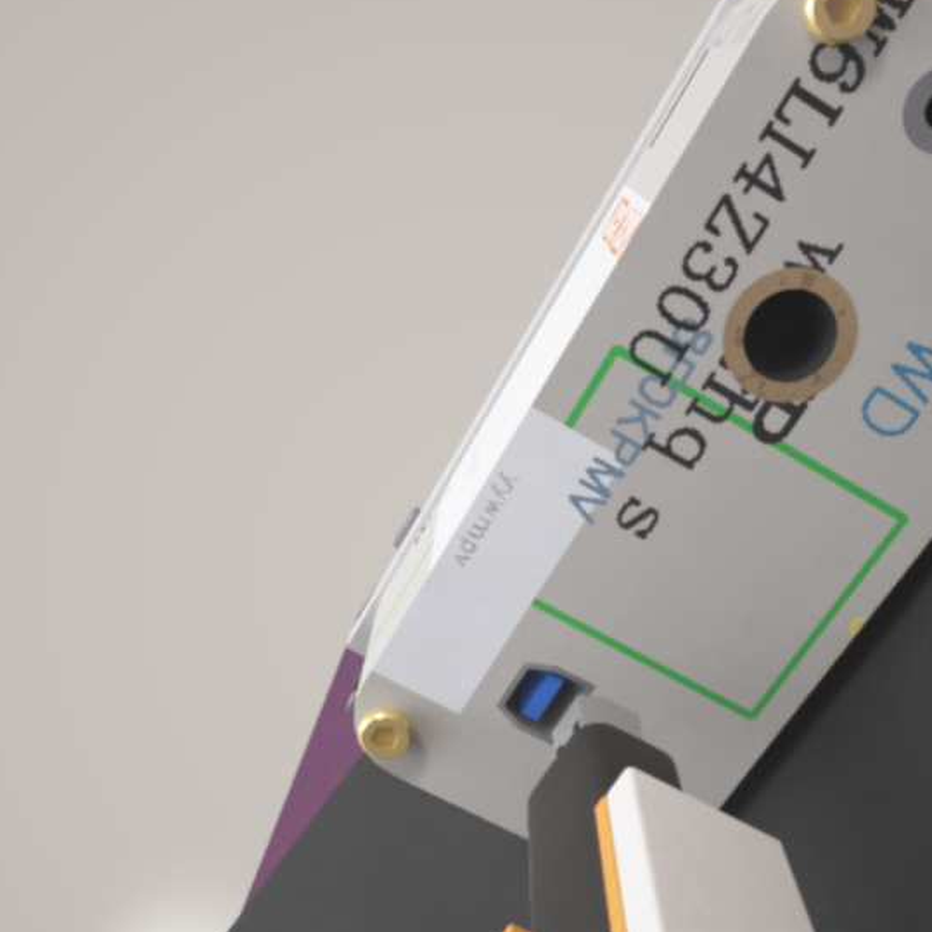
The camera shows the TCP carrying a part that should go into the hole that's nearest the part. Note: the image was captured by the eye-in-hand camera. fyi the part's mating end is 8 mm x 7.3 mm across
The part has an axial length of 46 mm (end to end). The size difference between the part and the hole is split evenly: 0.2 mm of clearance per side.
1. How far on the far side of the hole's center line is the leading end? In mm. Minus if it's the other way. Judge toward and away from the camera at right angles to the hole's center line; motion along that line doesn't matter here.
-0.9
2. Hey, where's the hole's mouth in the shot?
(542, 700)
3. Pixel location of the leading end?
(592, 726)
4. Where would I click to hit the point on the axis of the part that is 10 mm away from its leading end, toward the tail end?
(599, 775)
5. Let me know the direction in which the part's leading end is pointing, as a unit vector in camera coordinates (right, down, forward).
[0.00, -0.40, 0.92]
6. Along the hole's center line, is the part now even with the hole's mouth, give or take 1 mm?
no
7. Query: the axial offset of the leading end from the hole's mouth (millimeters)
8.6 mm
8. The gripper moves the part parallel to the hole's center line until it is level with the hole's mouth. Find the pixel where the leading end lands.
(587, 689)
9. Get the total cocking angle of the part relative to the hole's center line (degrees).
0°
